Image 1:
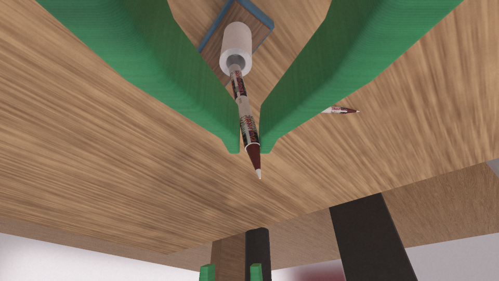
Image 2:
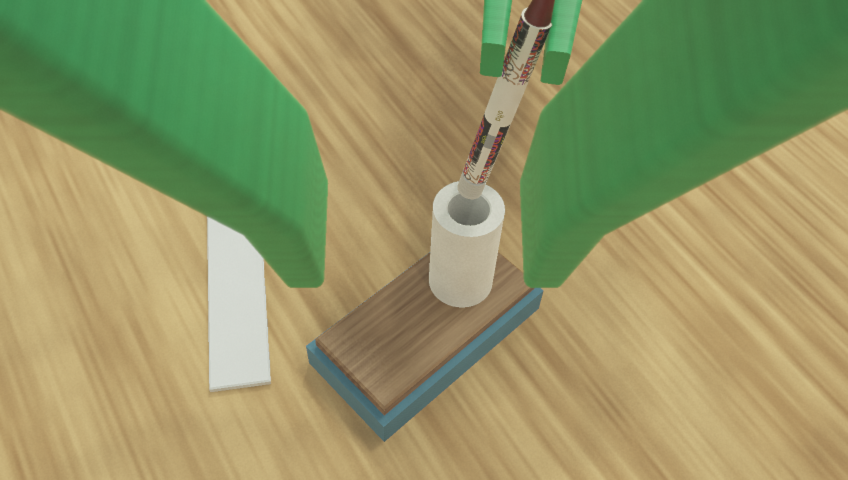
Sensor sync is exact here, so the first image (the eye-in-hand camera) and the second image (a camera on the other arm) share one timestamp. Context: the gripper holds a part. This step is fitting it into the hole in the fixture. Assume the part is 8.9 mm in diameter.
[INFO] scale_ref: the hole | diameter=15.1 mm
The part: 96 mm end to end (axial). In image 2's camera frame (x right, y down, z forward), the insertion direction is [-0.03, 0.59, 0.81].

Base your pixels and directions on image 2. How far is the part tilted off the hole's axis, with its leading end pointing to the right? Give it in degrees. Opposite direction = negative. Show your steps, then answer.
Leading end at (469, 190)
50 mm back along its center line: (509, 88)
If it were straight, that would be at (481, 82)
The difference has a component of 28.7 px to the right
At about 3.38 px/mm, that's 28.7 / 3.38 = 8.5 mm
Its rear end leans asin(8.5 / 50) = 10° that way, so its leading end points to the left
Final answer: -10
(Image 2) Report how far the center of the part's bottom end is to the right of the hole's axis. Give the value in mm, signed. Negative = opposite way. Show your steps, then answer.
Leading end at (469, 190), hole at (468, 207)
Gap along the axis ≈ 8.3 mm
Pushed straight in, it lands at (467, 205)
Its miss has a component of 1.7 px to the left
Scale that way ≈ 2.83 px/mm
Offset = 1.7 / 2.83 = 0.6 mm
Final answer: -0.6
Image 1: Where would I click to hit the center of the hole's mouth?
(235, 63)
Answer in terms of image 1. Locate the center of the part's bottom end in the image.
(234, 68)
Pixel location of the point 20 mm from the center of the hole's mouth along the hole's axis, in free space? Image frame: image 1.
(234, 78)
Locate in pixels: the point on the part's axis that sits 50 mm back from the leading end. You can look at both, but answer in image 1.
(244, 113)
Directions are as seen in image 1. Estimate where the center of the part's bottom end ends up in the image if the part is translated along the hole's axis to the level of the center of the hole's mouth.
(234, 62)
